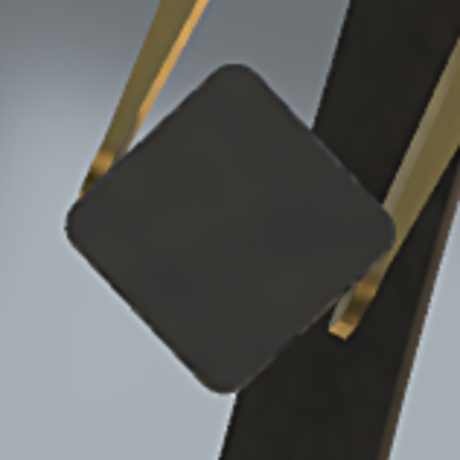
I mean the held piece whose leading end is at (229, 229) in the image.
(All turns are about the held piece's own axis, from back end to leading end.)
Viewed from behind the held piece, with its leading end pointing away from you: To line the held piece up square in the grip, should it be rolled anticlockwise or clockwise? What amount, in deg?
Clockwise, 20°
